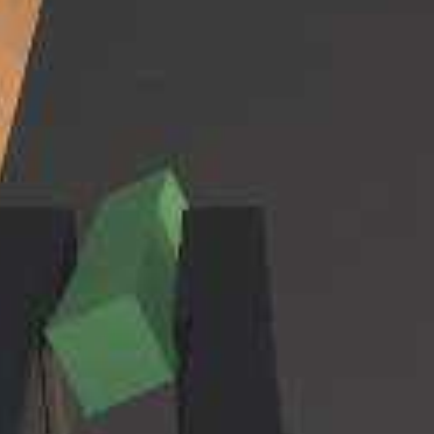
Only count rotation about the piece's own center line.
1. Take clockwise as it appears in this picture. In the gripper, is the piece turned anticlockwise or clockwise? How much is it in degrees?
24.9° anticlockwise
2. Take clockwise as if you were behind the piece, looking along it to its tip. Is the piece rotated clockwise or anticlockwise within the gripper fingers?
anticlockwise
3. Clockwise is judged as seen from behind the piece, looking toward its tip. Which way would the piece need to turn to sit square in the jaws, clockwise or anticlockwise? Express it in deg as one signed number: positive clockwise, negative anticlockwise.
+24.9
